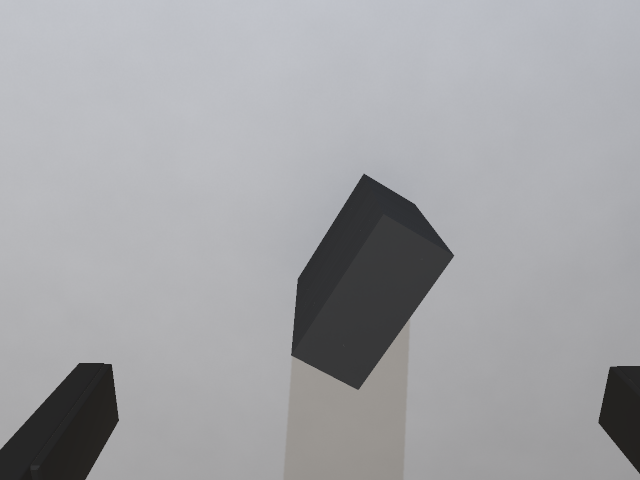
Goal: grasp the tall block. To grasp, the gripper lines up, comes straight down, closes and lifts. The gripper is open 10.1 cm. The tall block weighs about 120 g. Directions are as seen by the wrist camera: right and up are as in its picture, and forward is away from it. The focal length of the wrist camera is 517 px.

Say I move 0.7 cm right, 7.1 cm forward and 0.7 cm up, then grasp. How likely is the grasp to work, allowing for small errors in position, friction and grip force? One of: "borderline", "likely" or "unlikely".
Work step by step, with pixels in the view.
Open fingertips: (218, 310) and (511, 312)
Their height above the table: 8.1 cm
Way in: clear.
Between the pads: nothing. They close 0.6 cm short of it.
Answer: unlikely

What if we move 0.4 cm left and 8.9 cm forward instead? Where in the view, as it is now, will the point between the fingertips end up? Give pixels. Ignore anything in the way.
(332, 322)

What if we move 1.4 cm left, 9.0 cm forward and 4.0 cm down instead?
(306, 427)
